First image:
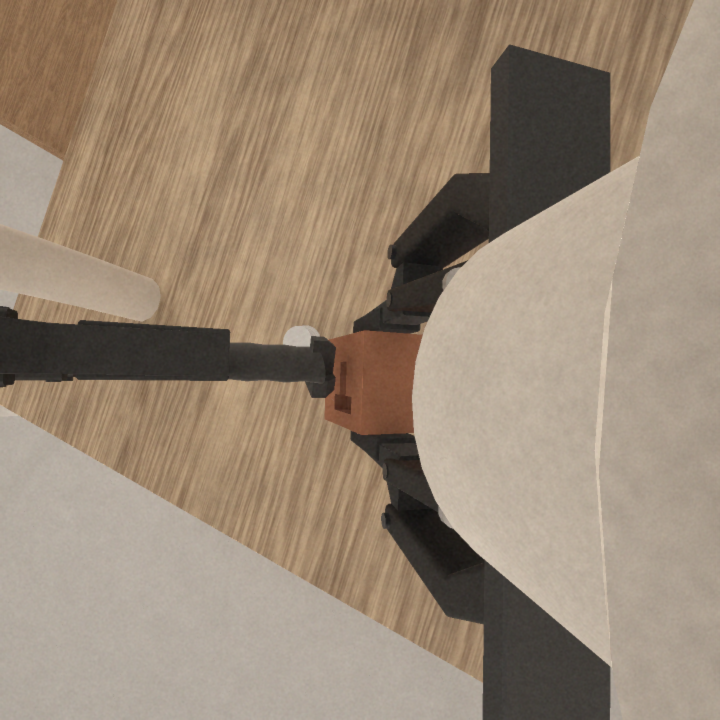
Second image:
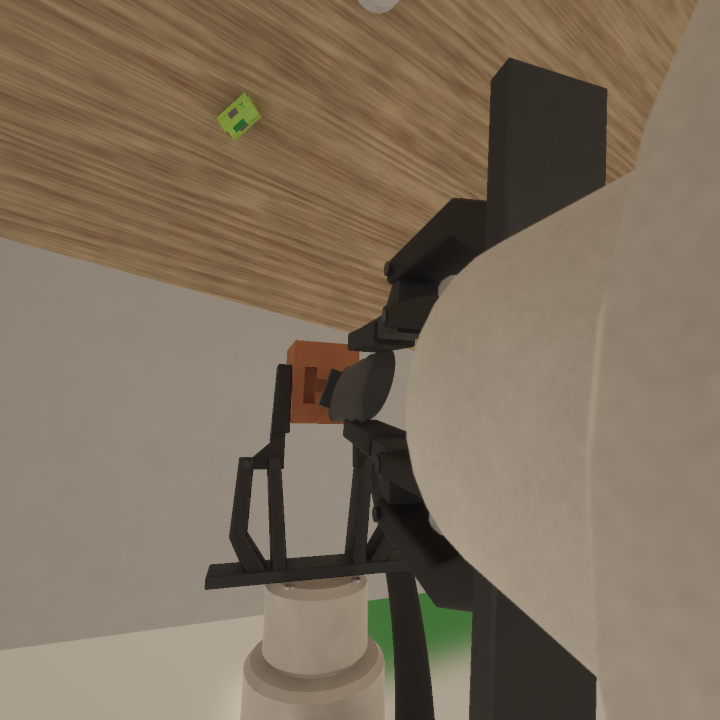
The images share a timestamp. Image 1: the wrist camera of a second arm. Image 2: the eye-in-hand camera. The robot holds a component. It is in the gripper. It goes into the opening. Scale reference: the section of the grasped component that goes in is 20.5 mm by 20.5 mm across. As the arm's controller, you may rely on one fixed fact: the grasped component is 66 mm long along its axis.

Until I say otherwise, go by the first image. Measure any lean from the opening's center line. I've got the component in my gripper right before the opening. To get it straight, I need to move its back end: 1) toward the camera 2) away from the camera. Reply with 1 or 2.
1
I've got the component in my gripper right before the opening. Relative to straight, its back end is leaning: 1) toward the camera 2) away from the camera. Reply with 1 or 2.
2
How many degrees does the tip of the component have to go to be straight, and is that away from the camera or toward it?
4°, away from the camera
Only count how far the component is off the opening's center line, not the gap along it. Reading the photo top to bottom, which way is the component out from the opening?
Toward the top
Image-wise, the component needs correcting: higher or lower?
Lower
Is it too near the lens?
Yes
